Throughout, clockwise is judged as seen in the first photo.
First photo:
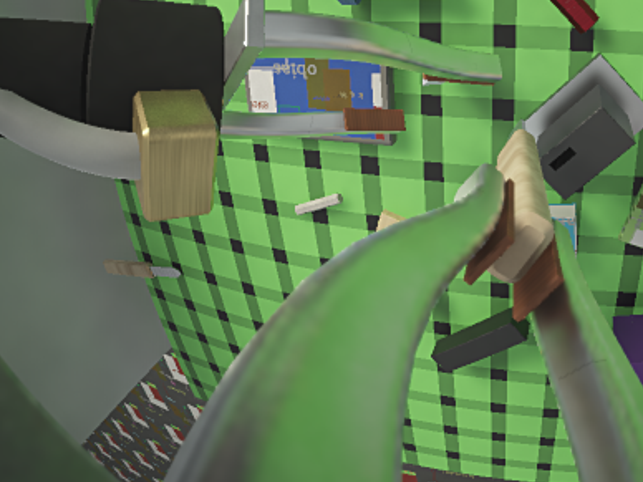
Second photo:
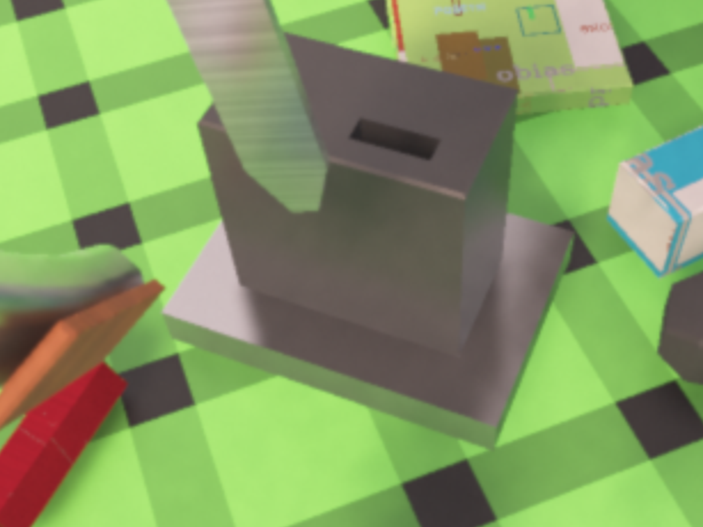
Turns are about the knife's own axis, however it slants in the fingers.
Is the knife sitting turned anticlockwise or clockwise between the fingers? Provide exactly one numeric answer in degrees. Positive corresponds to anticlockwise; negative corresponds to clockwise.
7
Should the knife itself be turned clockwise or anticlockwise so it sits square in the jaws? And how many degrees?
clockwise, 7°
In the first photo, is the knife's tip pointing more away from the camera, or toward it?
away
